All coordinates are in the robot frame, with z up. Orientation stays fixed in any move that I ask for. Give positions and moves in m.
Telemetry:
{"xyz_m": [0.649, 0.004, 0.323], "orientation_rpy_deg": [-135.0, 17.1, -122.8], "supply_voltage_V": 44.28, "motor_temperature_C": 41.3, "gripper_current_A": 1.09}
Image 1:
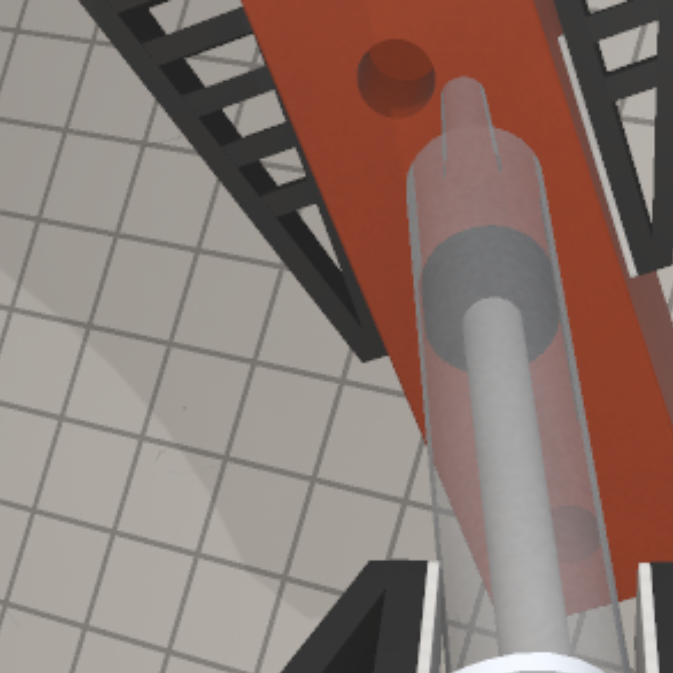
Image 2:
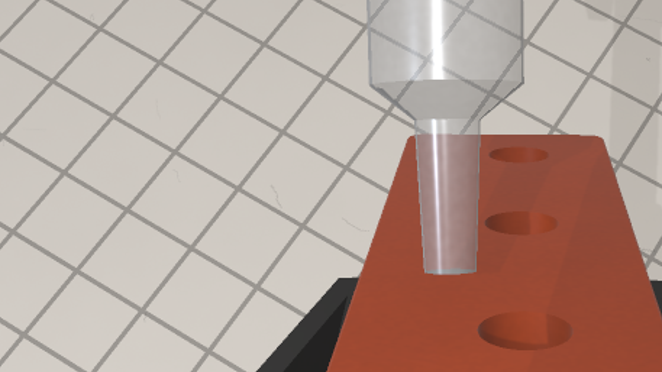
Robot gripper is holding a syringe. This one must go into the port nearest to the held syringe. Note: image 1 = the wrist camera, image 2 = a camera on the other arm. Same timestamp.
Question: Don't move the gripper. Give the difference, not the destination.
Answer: [0.000, 0.000, 0.000]
